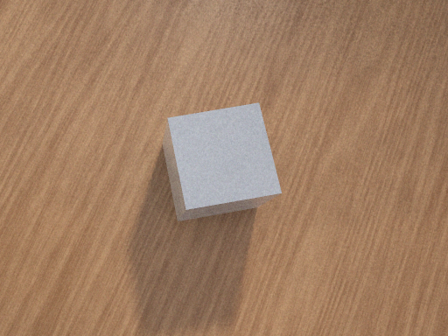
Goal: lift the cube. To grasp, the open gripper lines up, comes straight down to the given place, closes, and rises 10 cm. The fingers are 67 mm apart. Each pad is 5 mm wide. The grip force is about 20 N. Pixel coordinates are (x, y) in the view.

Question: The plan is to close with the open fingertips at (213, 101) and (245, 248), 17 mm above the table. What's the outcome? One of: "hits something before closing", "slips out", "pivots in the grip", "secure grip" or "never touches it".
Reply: secure grip
